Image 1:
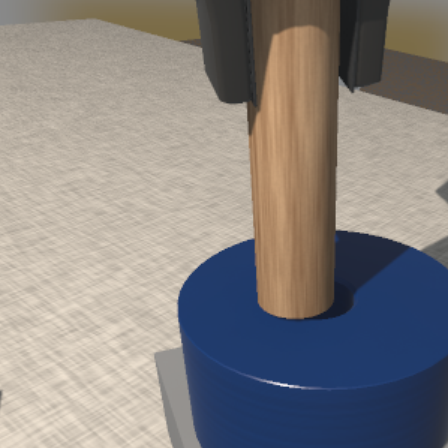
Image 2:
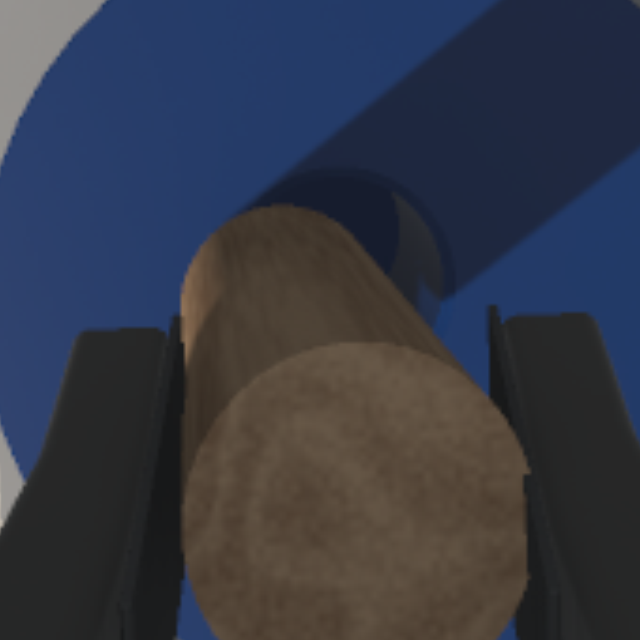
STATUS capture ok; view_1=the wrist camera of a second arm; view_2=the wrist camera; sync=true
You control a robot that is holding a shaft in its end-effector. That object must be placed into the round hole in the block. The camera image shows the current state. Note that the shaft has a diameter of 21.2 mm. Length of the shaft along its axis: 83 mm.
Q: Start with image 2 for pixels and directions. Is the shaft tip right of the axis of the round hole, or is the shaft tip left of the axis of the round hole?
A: Left

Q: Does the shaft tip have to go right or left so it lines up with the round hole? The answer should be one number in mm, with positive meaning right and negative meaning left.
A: 6.2

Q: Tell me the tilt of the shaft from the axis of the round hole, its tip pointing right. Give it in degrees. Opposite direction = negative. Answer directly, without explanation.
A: 0

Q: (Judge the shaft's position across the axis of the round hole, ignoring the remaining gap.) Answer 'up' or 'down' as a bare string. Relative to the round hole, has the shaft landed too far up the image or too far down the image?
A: down

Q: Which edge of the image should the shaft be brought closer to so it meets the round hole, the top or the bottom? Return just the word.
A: top

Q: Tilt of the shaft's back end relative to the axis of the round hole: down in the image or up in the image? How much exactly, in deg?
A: Up, 2°

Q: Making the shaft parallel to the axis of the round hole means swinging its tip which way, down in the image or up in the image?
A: Up

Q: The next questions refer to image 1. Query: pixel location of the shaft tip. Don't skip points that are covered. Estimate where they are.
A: (296, 298)

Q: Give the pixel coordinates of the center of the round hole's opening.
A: (315, 294)

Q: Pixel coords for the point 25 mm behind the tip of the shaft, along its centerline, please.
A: (294, 215)

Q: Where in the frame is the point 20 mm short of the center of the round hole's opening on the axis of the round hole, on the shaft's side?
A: (315, 232)

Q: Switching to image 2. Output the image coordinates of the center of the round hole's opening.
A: (338, 285)

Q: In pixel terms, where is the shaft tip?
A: (281, 307)

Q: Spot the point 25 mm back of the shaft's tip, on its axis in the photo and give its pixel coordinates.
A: (296, 349)

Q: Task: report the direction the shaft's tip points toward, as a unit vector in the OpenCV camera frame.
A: [-0.07, 0.10, 0.99]

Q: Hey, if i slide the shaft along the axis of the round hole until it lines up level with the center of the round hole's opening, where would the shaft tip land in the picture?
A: (280, 305)

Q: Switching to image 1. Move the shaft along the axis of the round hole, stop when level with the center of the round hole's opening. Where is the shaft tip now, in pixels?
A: (296, 301)

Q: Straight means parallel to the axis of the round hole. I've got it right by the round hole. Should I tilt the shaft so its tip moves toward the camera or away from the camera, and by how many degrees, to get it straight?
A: Tip away from the camera, 2°
